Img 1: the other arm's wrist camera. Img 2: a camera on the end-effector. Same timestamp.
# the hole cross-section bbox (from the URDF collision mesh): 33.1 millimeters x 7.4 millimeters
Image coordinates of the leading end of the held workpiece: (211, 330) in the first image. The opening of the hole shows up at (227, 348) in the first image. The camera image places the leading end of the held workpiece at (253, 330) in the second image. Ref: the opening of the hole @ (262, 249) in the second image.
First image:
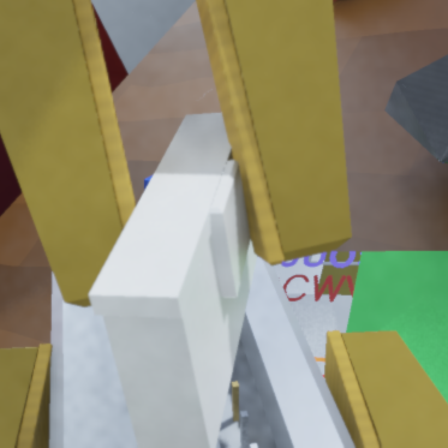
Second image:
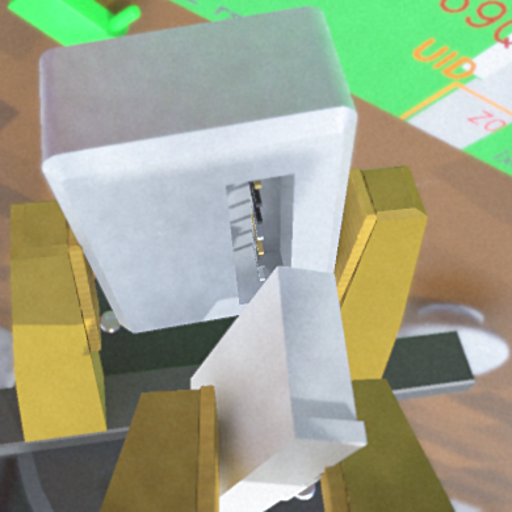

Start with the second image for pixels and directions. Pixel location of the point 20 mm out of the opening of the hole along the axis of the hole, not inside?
(297, 411)
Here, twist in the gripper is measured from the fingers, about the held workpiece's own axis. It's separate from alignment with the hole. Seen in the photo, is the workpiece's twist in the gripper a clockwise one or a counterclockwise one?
It's a clockwise twist.
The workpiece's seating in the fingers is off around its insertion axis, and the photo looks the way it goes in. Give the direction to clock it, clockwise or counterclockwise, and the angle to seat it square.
counterclockwise, 22.4°
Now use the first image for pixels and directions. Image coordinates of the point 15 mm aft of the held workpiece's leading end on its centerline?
(188, 213)
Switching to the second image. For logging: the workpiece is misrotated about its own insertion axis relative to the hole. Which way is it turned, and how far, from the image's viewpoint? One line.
clockwise 22.4 degrees
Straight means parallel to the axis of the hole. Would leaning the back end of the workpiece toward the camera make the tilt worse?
Yes
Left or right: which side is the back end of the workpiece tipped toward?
Left
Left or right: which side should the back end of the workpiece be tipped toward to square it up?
Right
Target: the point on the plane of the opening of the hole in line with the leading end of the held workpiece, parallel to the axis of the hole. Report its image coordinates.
(242, 270)
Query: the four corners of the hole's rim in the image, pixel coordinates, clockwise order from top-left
(225, 185), (294, 173), (290, 296), (239, 305)
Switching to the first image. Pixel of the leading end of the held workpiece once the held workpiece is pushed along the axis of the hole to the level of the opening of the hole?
(212, 384)
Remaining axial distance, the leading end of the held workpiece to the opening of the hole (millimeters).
8.3 mm
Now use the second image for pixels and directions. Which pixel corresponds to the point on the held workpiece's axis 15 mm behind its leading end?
(262, 456)
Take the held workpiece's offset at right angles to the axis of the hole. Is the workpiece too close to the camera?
No.
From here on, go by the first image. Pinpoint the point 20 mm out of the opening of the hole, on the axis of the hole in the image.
(224, 211)
